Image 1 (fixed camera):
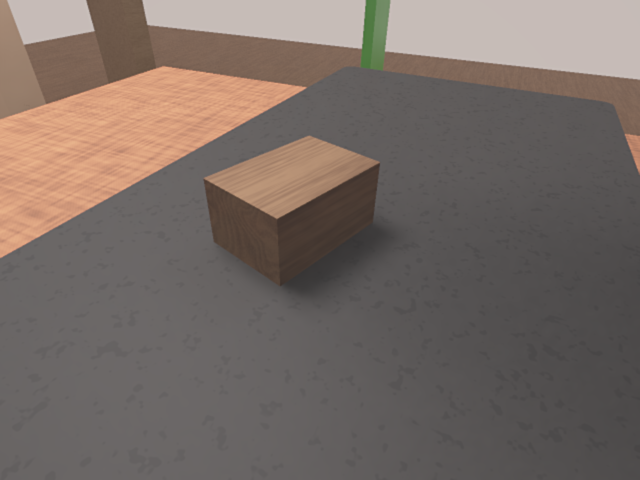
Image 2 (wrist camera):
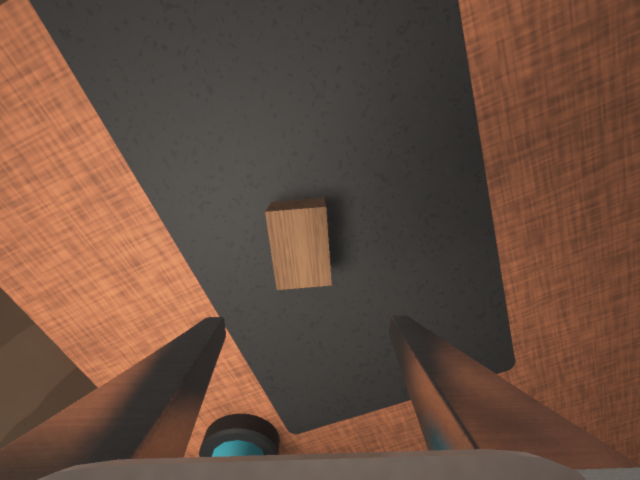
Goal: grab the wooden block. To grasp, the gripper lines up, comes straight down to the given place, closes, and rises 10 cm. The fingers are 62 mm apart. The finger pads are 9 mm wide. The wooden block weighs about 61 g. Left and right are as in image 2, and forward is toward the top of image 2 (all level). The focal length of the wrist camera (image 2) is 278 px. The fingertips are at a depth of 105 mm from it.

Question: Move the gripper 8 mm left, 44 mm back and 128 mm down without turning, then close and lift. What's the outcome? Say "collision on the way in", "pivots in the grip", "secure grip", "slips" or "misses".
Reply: secure grip

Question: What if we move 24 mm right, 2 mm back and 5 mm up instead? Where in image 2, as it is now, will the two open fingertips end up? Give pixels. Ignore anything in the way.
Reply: (287, 338) and (455, 336)

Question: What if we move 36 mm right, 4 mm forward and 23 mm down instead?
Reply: (318, 284) and (453, 284)

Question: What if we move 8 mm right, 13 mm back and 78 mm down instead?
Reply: (274, 267) and (368, 267)

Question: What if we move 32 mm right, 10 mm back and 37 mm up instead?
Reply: (311, 445) and (539, 439)

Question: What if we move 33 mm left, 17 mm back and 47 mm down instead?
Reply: (192, 299) and (306, 298)

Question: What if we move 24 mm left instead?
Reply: (160, 327) and (327, 326)

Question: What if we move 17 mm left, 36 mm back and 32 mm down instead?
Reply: (218, 345) and (336, 344)

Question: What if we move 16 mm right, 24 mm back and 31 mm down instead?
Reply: (279, 326) and (400, 325)
